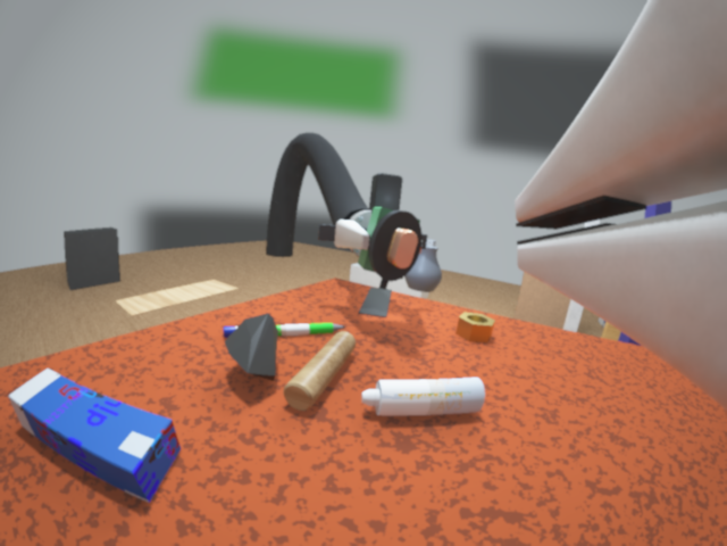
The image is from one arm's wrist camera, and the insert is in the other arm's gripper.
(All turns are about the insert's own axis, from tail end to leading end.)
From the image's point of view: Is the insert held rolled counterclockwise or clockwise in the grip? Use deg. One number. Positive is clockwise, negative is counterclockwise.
10.6

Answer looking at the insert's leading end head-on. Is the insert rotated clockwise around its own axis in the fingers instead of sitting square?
yes

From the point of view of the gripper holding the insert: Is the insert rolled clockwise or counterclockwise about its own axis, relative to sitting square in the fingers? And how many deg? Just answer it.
counterclockwise, 10.6 degrees
